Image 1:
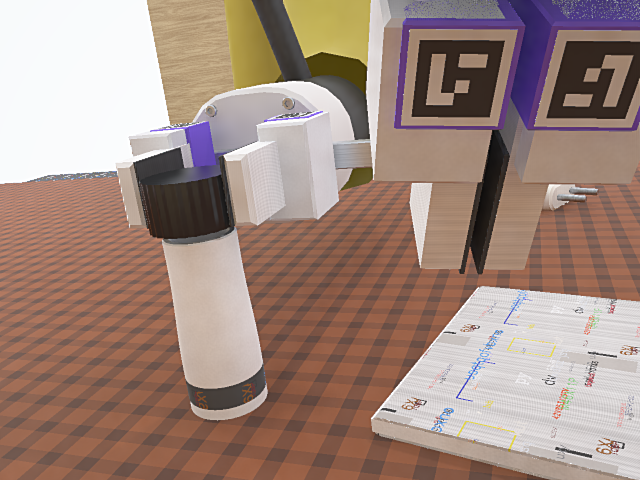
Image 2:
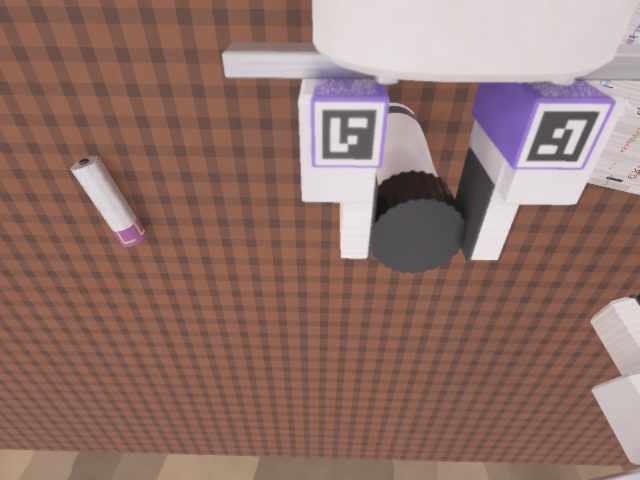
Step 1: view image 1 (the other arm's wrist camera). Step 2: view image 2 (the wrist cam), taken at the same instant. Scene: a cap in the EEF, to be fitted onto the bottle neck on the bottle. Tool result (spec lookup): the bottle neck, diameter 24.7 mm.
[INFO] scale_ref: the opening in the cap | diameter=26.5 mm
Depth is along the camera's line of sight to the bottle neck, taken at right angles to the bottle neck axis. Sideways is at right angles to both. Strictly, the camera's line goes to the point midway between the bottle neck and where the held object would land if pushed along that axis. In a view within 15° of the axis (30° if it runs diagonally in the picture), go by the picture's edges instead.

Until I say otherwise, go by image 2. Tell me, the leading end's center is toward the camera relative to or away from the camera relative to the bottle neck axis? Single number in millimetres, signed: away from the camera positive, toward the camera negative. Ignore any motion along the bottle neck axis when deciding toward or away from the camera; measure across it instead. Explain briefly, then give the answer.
Image 2: leading end at (408,208), bottle neck at (409,204)
Image 1: leading end at (196,225), bottle neck at (199,233)
Let g be the gap along the axis, d the offset away from image 2's camera, and s the offset to the right in image 2
s ≈ -0.6 mm
In image 2 it looks 1.4 mm out along the axis: 0.58 g + 0.81 d = 1.4
In image 1 it looks 2.8 mm out along the axis: 0.97 g - 0.25 d - 0.05 s = 2.8
Solving: g = 2.8 mm, d = -0.3 mm
So: -0.3
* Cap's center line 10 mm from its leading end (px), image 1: (190,195)
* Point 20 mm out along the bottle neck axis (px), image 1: (188,174)
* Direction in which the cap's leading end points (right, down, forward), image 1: [0.12, 0.95, 0.29]
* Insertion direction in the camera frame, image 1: [0.12, 0.95, 0.29]
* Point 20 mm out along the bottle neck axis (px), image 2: (419,239)
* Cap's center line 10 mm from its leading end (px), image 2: (413,225)
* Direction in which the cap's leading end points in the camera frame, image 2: [0.02, -0.63, 0.78]
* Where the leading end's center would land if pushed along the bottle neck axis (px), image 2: (407,204)
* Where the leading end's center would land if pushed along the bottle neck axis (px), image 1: (197,233)
